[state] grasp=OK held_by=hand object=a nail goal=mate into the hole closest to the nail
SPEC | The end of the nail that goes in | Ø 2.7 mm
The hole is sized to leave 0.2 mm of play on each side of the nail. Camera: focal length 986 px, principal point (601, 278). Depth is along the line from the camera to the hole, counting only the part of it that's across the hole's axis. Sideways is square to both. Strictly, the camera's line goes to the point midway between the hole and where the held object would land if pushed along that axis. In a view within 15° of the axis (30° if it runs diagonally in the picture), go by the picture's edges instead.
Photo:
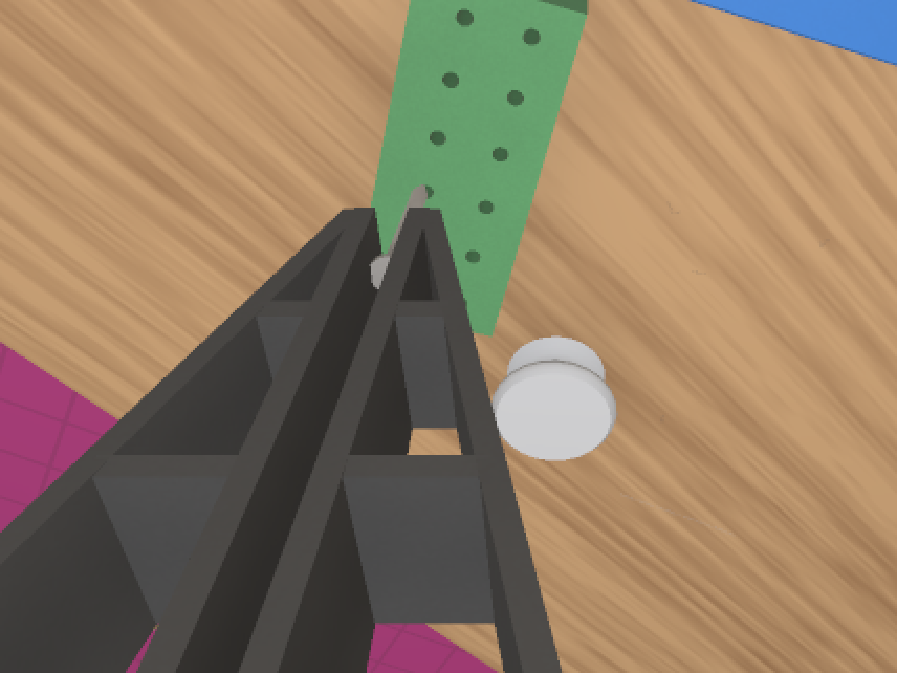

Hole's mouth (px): (437, 138)
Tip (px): (423, 185)
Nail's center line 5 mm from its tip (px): (418, 196)
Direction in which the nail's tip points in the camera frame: [0.00, -0.48, 0.88]
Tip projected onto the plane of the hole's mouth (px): (437, 138)
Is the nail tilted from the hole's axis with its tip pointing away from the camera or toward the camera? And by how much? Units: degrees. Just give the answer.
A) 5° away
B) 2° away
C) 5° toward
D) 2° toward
A
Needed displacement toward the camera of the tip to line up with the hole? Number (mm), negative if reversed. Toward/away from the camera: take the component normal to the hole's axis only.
0
